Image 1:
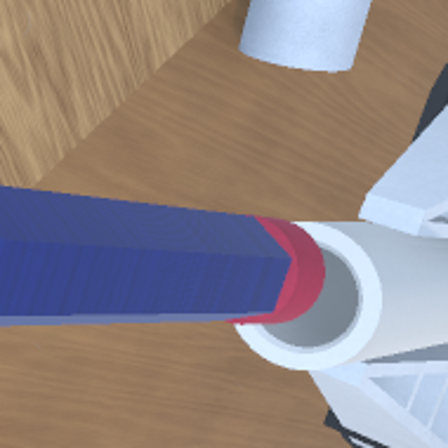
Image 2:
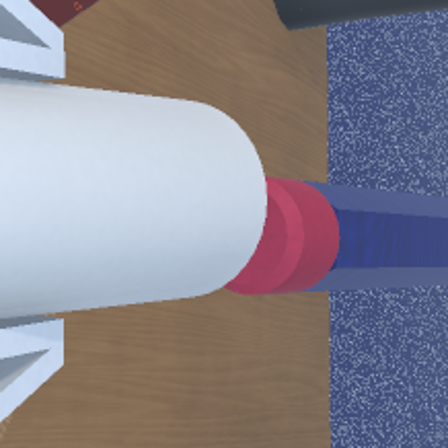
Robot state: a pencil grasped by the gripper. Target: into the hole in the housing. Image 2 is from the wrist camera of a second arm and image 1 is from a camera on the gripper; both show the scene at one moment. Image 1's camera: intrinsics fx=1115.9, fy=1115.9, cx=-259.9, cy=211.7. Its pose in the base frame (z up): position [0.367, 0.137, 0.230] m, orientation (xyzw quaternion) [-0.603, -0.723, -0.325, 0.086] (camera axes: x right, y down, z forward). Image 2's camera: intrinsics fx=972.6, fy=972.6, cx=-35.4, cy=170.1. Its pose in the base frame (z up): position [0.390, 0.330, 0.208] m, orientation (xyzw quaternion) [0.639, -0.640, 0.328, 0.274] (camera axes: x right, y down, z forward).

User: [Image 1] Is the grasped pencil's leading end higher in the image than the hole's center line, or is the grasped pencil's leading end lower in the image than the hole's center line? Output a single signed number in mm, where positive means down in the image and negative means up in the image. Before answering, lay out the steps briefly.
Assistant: Leading end at [273, 270], hole at [300, 295]
Gap along the axis ≈ 9.6 mm
Pushed straight in, it lands at [310, 268]
Its miss has a component of 26.2 px up in the image
Scale that way ≈ 9.25 px/mm
Offset = 26.2 / 9.25 = 2.8 mm
=> -2.8

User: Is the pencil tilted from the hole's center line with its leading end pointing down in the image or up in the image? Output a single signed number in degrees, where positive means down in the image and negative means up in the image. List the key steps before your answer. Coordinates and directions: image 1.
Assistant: Leading end at [273, 270]
30 mm back along its center line: [124, 263]
If it were straight, that would be at [124, 279]
The difference has a component of 15.4 px up in the image
At about 11.86 px/mm, that's 15.4 / 11.86 = 1.3 mm
Its tail end leans asin(1.3 / 30) = 2° that way, so its leading end points down in the image
=> 2

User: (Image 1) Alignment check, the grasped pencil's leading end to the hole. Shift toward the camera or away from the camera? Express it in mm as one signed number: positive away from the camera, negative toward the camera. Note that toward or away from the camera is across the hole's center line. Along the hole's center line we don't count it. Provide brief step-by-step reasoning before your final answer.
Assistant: Image 1: leading end at [273, 270], hole at [300, 295]
Image 2: leading end at [241, 234], hole at [178, 198]
Let g be the gap along the axis, d the offset away from image 1's camera, and s the offset downward in image 1
s ≈ -2.8 mm
In image 1 it looks 2.1 mm out along the axis: 0.36 g + 0.93 d + 0.03 s = 2.1
In image 2 it looks 5.5 mm out along the axis: 0.57 g - 0.74 d + 0.36 s = 5.5
Solving: g = 9.6 mm, d = -1.4 mm
=> 1.4
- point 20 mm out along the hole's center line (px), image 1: [217, 303]
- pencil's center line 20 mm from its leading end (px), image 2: [343, 237]
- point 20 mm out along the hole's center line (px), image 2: [299, 199]
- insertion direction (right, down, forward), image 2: [-0.74, -0.02, -0.68]
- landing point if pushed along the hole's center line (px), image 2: [178, 236]

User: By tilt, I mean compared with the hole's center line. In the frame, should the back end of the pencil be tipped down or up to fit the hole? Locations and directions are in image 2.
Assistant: up

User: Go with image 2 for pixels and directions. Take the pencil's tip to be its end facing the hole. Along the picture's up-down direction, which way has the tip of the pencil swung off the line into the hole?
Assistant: Upward
